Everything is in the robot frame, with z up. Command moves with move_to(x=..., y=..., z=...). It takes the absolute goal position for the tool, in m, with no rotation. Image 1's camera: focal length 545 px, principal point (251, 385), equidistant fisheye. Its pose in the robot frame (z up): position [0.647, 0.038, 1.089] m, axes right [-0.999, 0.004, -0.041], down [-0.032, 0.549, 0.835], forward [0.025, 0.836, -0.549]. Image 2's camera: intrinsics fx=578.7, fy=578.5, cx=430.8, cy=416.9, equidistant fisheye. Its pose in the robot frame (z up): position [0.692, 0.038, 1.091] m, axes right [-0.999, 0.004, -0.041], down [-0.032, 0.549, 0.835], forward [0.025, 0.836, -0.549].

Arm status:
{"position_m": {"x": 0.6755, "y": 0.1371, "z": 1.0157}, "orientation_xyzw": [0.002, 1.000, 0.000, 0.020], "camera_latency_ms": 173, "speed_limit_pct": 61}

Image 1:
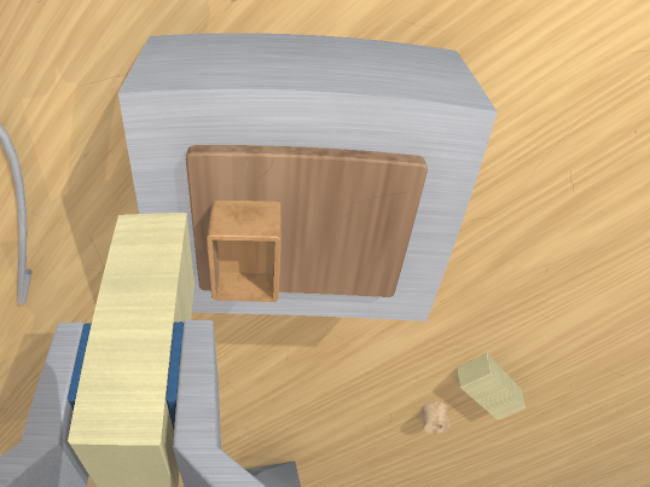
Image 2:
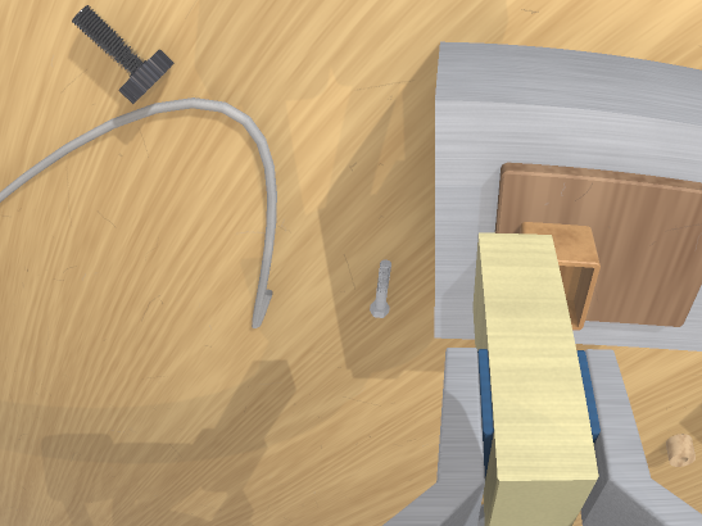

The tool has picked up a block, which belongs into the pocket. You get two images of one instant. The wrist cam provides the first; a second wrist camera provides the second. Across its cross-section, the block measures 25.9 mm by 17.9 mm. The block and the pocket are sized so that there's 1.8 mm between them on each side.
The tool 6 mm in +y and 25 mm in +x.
move_to(x=0.7005, y=0.1431, z=1.0157)
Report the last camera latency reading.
173 ms
